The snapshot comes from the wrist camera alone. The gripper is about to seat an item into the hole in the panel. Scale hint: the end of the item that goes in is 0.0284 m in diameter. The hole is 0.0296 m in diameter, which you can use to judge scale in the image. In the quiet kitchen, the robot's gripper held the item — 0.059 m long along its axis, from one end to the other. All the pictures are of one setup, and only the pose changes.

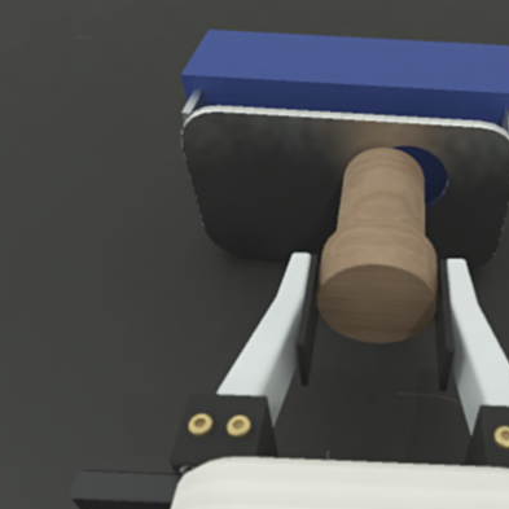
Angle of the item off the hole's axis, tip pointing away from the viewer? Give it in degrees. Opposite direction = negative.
+1

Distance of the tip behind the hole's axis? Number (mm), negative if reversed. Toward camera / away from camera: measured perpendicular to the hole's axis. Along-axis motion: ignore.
+0.7

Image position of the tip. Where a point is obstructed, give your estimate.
x=384, y=181

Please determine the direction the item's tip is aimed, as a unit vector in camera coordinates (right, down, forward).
[0.05, -0.72, 0.69]

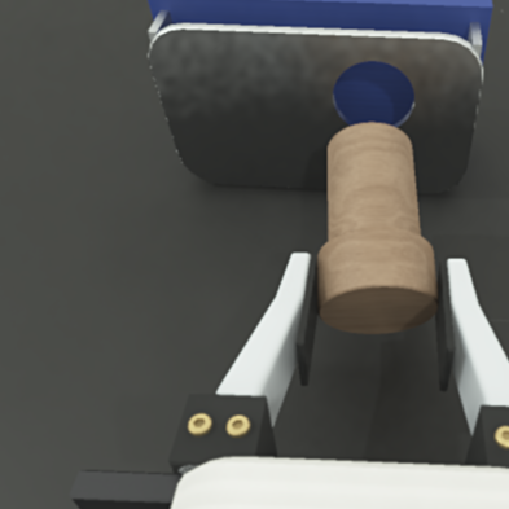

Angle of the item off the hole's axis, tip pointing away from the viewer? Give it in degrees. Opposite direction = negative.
-12

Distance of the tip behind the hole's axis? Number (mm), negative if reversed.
+3.0

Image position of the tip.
x=369, y=152

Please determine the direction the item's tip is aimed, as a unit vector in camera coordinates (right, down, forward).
[-0.05, -0.89, 0.45]

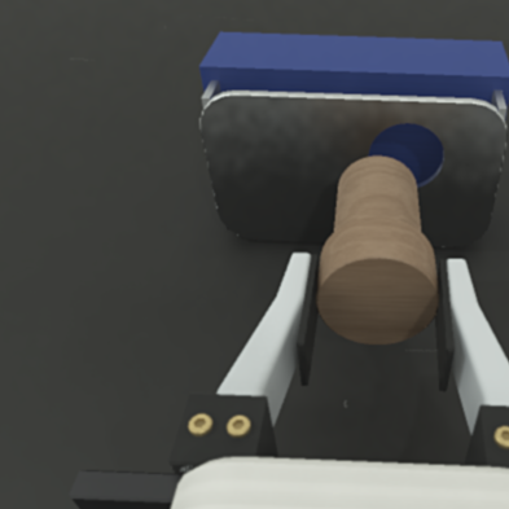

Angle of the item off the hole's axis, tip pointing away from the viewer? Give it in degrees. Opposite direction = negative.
+2

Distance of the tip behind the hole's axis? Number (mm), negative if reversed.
-0.6

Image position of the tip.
x=377, y=191

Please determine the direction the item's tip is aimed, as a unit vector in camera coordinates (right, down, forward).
[0.01, -0.66, 0.75]

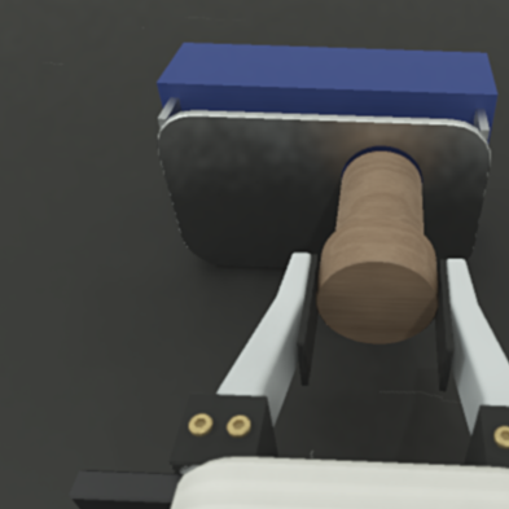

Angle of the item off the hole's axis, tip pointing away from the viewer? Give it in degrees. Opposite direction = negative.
0

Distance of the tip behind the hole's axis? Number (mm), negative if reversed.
0.0

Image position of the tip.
x=381, y=186

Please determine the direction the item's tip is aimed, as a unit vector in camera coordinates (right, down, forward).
[0.03, -0.70, 0.72]

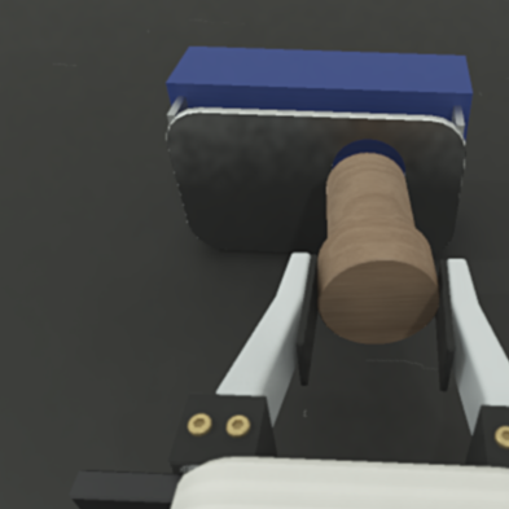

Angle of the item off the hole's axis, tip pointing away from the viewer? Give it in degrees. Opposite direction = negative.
+1

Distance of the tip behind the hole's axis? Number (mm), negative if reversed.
-9.3

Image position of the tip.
x=366, y=187

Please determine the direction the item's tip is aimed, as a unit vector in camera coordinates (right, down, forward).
[-0.07, -0.68, 0.73]

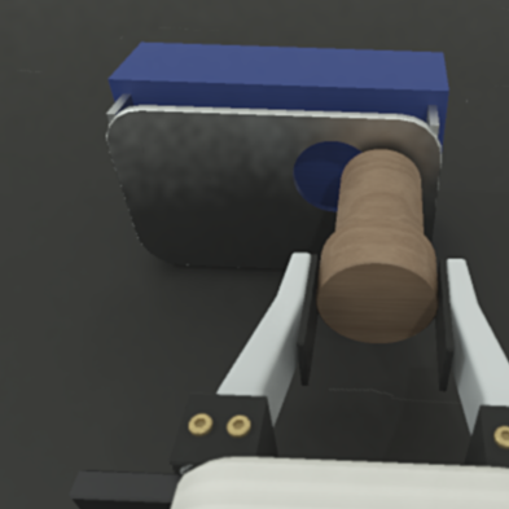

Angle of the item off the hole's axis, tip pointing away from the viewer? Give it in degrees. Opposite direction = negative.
-3

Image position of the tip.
x=381, y=183

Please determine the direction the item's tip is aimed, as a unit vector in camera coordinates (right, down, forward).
[0.03, -0.71, 0.70]

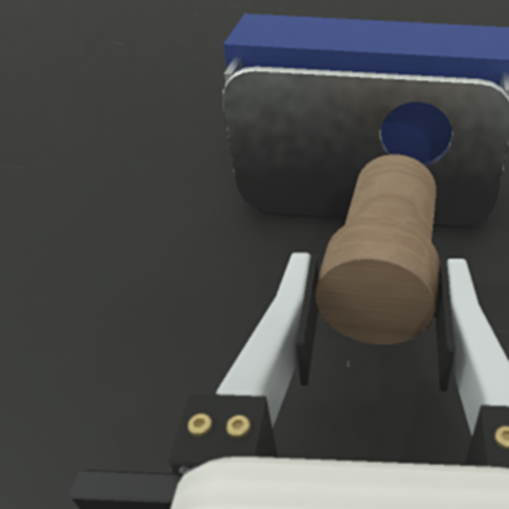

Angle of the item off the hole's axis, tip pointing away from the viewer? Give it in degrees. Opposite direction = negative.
+1

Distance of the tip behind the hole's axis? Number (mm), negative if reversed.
-0.4

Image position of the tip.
x=396, y=189

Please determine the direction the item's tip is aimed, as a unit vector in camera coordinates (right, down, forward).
[0.14, -0.67, 0.73]
